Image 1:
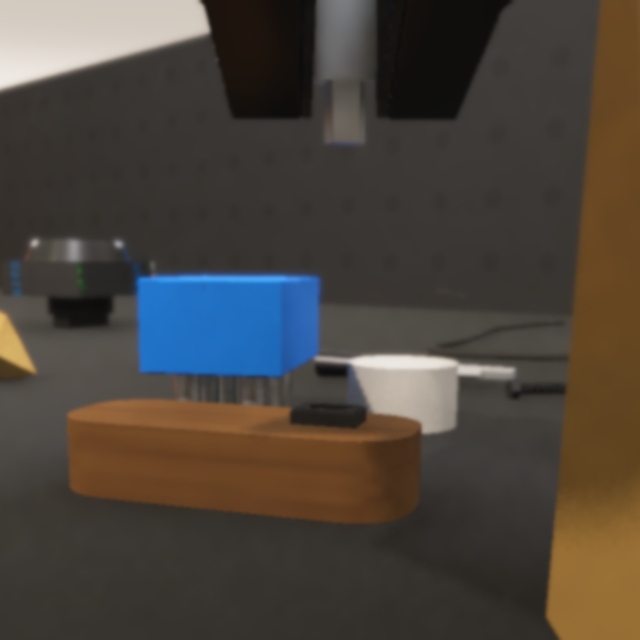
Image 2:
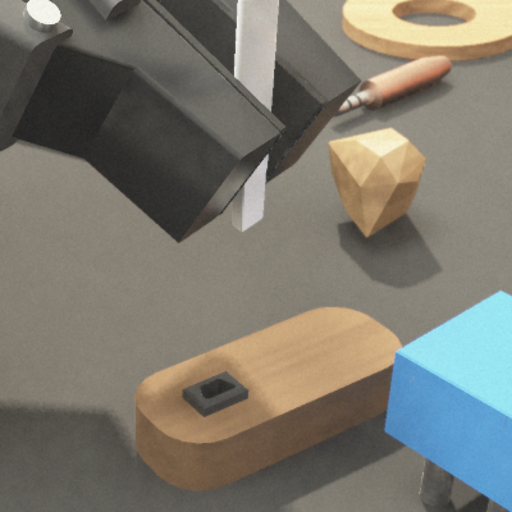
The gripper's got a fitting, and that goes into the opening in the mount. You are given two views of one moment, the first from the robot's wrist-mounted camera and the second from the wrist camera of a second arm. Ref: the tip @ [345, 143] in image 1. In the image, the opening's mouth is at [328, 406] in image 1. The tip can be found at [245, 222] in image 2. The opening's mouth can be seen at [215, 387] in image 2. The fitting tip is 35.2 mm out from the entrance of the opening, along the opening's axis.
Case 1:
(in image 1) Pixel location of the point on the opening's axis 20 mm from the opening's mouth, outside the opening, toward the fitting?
[331, 256]
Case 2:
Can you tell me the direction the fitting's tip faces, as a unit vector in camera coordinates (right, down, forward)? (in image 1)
[0.01, 0.98, 0.18]
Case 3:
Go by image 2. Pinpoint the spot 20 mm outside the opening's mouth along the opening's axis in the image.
[218, 288]
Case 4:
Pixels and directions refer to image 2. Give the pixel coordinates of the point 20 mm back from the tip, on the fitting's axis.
[252, 96]
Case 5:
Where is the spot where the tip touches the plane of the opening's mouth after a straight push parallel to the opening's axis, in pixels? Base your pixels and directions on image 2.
[236, 406]
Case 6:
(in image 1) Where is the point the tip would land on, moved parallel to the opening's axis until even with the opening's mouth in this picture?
[340, 400]
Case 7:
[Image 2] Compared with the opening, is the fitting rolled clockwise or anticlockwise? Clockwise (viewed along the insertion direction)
Anticlockwise
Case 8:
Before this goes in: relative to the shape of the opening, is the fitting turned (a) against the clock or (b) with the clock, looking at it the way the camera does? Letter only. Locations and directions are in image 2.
a
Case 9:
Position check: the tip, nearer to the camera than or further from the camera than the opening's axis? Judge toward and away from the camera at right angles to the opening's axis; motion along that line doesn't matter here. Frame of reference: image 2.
Nearer
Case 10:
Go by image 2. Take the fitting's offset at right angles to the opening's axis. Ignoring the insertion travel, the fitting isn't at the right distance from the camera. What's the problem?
It's too close to the camera.
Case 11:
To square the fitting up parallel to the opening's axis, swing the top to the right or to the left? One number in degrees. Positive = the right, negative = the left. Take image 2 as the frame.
-0.7
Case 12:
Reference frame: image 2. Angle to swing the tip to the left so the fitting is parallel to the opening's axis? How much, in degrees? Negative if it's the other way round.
-0.7
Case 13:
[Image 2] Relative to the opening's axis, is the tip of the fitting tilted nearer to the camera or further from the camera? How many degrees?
Nearer, 1.0°
